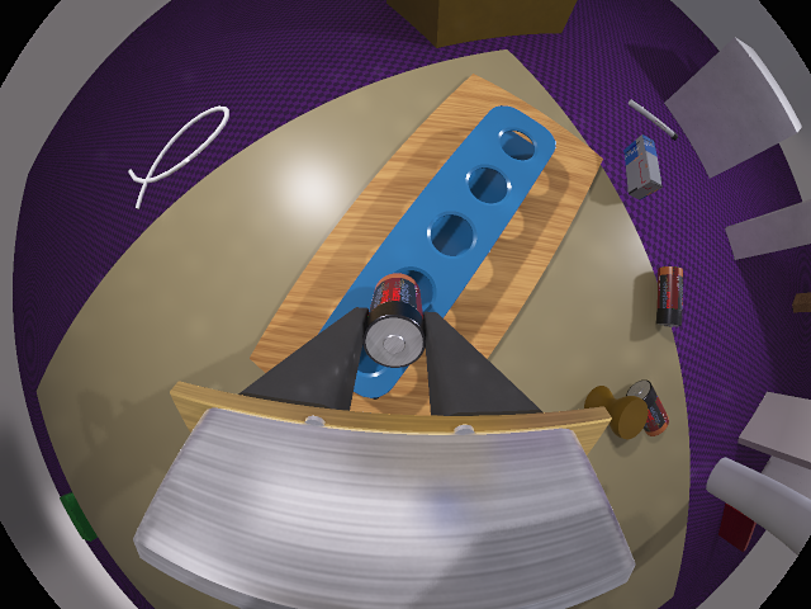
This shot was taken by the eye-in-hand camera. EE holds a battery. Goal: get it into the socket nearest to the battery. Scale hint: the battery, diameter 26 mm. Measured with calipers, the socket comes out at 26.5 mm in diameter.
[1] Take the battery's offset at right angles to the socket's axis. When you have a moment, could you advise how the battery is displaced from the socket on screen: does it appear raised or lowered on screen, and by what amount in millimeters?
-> Lowered, 1.9 mm

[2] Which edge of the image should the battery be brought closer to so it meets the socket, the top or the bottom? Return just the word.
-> top

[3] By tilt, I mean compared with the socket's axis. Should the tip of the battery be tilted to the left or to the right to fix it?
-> The tip should be tilted to the right.

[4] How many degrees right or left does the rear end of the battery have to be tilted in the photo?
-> 2° left.

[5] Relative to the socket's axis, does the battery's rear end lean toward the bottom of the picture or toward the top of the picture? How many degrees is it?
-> down, 28 deg

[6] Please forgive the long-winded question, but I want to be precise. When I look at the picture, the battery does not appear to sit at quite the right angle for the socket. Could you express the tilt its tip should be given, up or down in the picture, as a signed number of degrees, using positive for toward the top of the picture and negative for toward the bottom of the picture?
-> -28°

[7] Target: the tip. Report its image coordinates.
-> (397, 294)

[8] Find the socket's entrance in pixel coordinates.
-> (410, 292)

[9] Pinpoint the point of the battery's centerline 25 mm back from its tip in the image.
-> (395, 315)

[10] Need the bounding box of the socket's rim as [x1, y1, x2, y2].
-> [387, 269, 433, 315]

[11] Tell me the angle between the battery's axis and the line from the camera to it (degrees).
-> 23 deg

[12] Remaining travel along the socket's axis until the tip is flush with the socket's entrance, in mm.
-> Hard to tell from nearly end-on: about 0 to 14 mm. A look from the side would help.

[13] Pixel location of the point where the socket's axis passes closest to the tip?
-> (410, 291)

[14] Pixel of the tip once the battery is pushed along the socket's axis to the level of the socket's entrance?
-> (398, 295)

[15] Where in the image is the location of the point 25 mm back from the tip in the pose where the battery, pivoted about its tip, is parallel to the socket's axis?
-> (393, 290)
